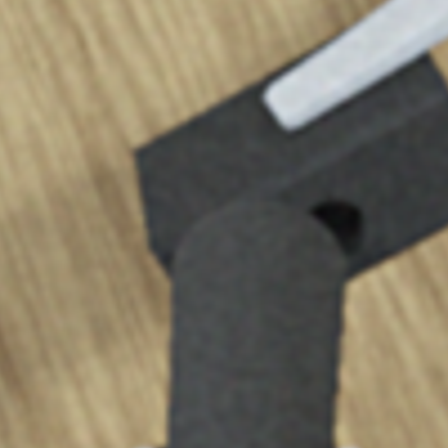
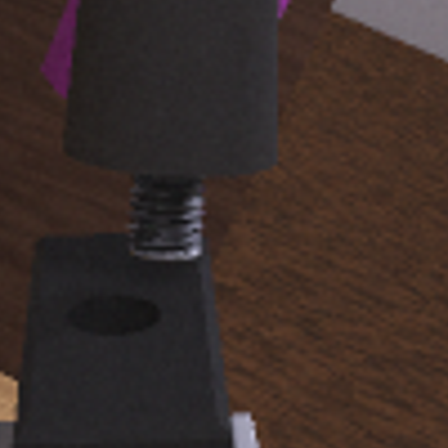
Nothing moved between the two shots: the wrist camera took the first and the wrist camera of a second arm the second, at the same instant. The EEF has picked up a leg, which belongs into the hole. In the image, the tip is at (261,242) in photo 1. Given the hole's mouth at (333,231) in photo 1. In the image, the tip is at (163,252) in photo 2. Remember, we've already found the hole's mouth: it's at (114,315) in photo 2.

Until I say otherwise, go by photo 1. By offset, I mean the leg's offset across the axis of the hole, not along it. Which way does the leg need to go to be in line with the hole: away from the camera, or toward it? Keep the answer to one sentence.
It needs to go away from the camera.
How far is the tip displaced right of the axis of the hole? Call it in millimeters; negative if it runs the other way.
-10
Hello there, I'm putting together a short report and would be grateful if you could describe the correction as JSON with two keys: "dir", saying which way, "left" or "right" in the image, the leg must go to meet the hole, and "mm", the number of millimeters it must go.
{"dir": "right", "mm": 10}
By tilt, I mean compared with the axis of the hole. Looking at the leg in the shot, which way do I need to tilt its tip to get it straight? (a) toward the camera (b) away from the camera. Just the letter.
a
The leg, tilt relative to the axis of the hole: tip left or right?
Right
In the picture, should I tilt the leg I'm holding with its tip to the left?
Yes
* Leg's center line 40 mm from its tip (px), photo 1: (252,404)
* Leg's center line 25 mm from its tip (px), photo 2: (177,17)
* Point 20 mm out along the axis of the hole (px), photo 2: (110,126)
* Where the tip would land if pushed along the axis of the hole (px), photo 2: (164,278)
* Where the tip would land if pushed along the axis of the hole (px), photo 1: (258,232)
